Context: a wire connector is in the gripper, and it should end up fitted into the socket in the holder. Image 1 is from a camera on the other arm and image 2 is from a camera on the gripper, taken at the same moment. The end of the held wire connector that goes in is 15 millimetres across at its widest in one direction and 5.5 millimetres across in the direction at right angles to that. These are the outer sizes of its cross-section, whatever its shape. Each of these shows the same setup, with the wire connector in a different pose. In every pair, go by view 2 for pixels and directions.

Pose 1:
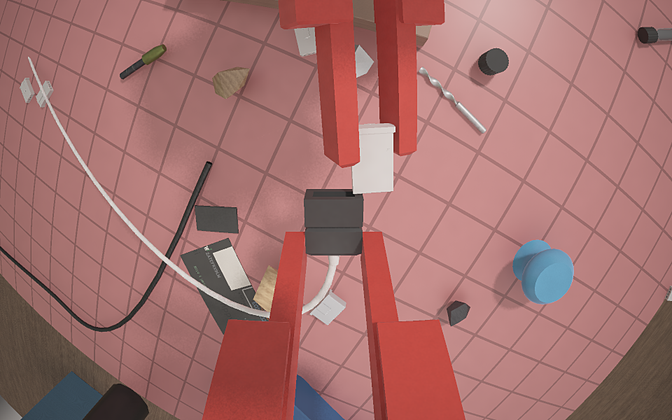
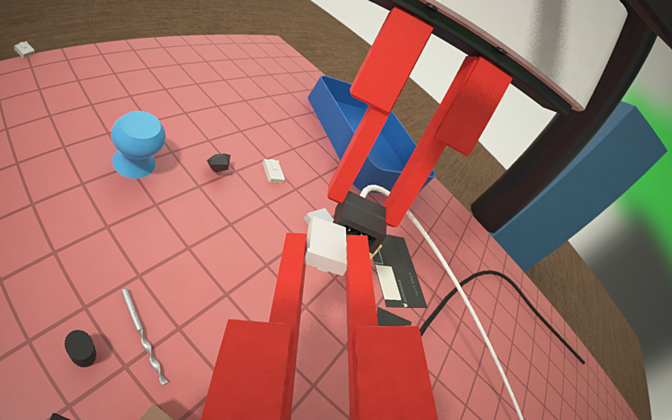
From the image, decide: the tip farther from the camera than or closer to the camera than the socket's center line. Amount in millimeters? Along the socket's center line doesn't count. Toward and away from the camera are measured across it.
closer, 4.3 mm
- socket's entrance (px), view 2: (358, 236)
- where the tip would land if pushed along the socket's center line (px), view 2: (327, 224)

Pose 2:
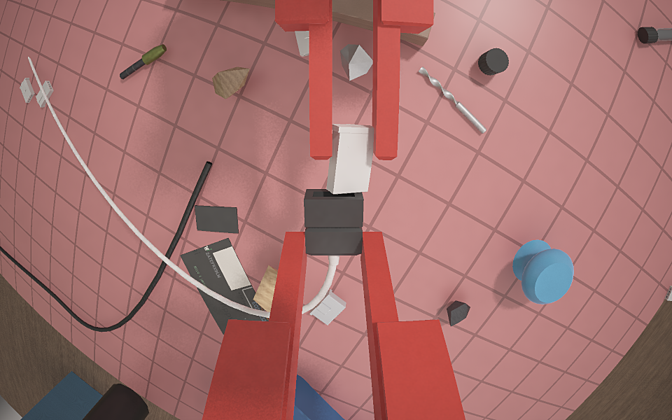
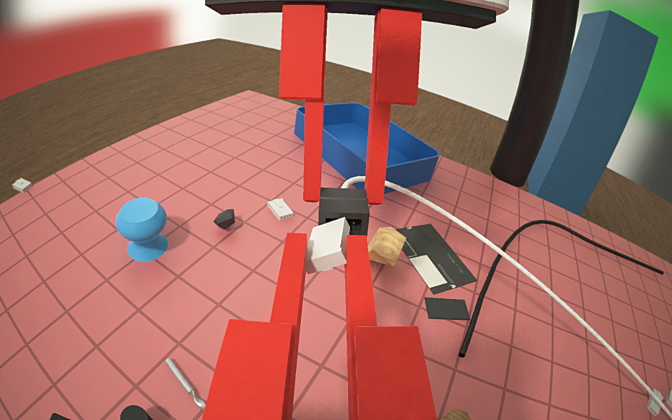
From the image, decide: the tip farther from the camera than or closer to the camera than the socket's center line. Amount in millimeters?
farther, 0.7 mm
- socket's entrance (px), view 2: (343, 224)
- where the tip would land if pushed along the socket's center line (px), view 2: (331, 226)

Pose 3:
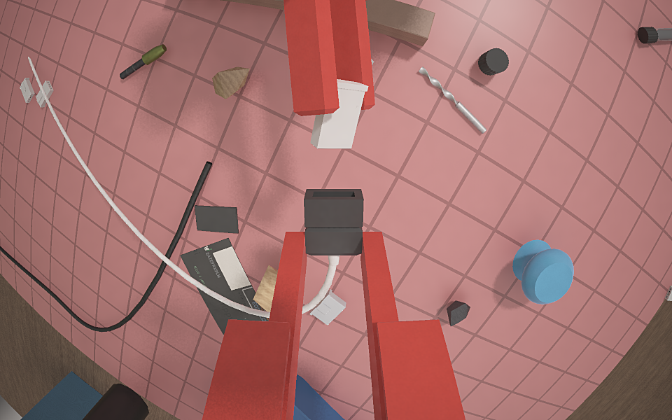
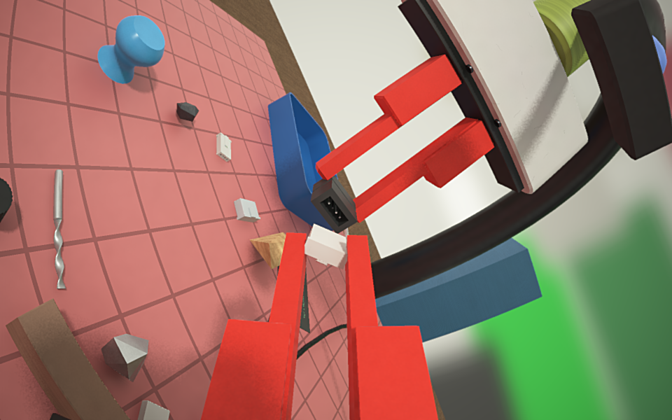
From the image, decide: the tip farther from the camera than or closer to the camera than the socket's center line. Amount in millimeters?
farther, 3.4 mm
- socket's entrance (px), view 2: (334, 211)
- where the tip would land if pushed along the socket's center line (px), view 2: (328, 218)

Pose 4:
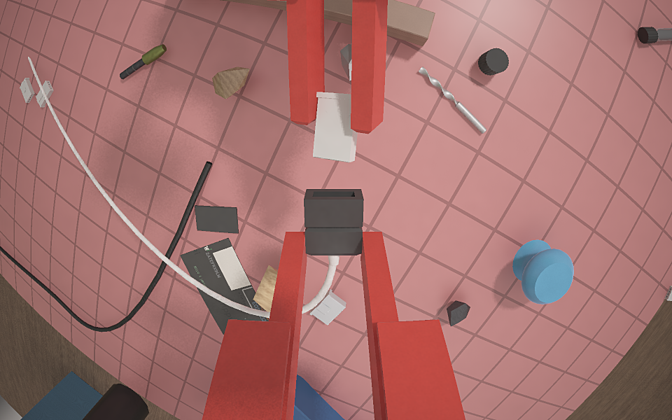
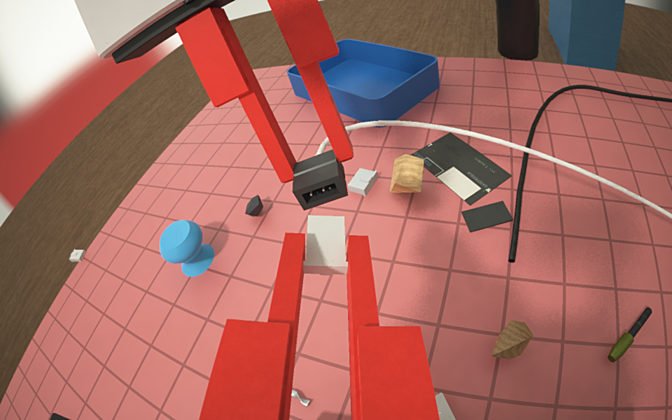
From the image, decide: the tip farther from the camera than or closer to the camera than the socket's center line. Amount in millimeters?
farther, 4.2 mm
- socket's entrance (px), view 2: (320, 193)
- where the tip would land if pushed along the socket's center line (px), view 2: (324, 200)

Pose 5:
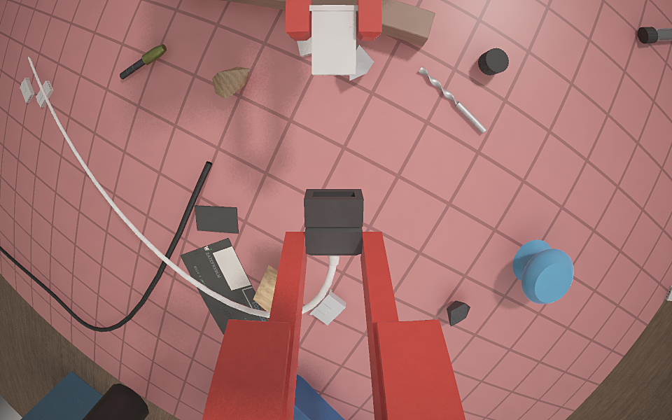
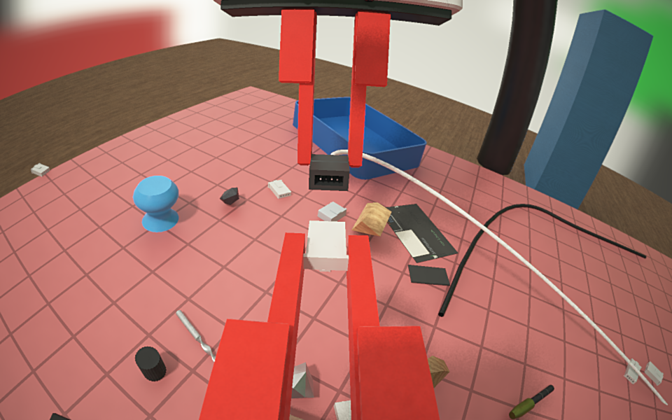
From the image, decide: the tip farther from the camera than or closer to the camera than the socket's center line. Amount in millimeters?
0.0 mm
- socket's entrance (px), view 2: (328, 180)
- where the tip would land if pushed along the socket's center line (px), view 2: (328, 180)

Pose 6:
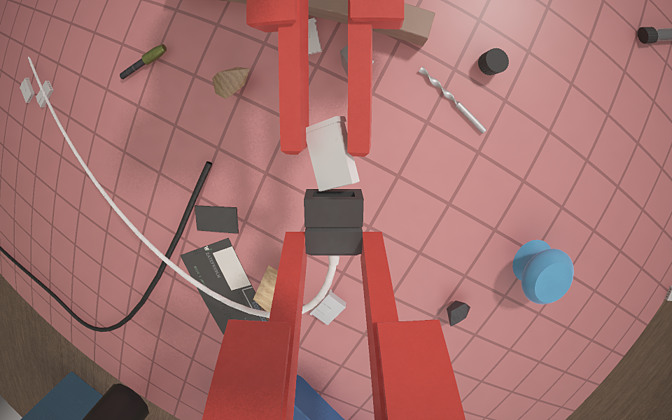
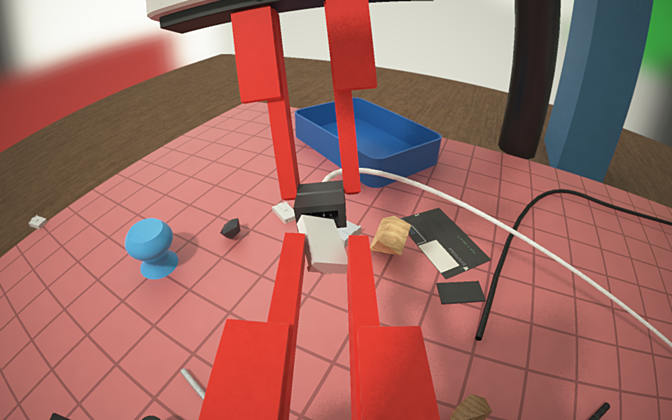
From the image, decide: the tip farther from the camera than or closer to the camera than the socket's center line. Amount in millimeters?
0.0 mm
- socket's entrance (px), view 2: (320, 217)
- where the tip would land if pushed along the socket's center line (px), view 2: (315, 217)
